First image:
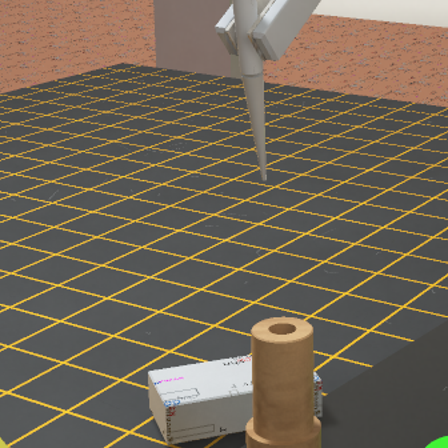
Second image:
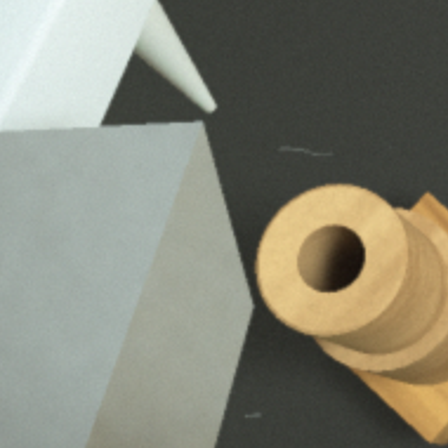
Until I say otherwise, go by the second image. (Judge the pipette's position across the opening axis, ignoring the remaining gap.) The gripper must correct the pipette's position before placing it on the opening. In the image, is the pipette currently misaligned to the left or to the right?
To the left
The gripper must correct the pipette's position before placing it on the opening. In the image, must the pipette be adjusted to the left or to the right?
To the right
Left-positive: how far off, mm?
1.2 mm
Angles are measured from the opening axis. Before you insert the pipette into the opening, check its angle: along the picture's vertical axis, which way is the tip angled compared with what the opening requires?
Down
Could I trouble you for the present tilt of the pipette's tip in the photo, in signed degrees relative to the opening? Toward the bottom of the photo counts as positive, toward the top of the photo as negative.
+8°
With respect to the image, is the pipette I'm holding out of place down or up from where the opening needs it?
up
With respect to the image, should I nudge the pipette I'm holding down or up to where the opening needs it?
down
